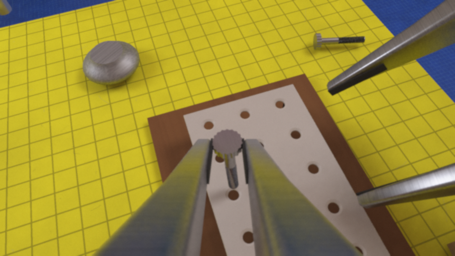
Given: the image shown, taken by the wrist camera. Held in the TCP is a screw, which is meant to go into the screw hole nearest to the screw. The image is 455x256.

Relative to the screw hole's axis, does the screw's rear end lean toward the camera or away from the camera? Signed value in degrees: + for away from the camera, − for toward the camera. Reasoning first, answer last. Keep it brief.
If it were straight, the screw would be seen about 23° from end-on
It's seen about 28° from end-on
Its rear end leans 28 - 23 = 5° away from the camera, so its lower end points toward the camera
=> 5
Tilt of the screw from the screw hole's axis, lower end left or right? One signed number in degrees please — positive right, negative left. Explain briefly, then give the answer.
Lower end at x=233, y=184
30 mm back along its center line: x=229, y=156
If it were straight, that would be at x=232, y=160
The difference has a component of 2.7 px left
At about 2.02 px/mm, that's 2.7 / 2.02 = 1.3 mm
Its rear end leans asin(1.3 / 30) = 2° that way, so its lower end points right
=> 2
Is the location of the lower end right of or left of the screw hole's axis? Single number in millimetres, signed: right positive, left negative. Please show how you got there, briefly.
Lower end at x=233, y=184, screw hole at x=233, y=194
Gap along the axis ≈ 7.0 mm
Pushed straight in, it lands at x=233, y=189
Its miss has a component of 0.6 px right
Scale that way ≈ 1.72 px/mm
Offset = 0.6 / 1.72 = 0.3 mm
=> 0.3
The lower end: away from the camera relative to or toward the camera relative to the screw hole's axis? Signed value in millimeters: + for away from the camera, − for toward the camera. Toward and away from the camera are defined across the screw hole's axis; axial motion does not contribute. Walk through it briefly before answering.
Lower end at x=233, y=184, screw hole at x=233, y=194
Gap along the axis ≈ 7.0 mm
Pushed straight in, it lands at x=233, y=189
Its miss has a component of 4.9 px away from the camera
Scale that way ≈ 1.63 px/mm
Offset = 4.9 / 1.63 = 3.0 mm
=> 3.0
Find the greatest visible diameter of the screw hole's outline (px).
11 px
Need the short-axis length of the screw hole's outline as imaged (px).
11 px
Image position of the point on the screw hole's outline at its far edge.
x=233, y=189
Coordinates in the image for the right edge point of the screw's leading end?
x=238, y=184
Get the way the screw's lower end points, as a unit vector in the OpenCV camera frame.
[0.08, 0.61, 0.79]
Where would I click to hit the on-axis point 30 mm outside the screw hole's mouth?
x=232, y=172
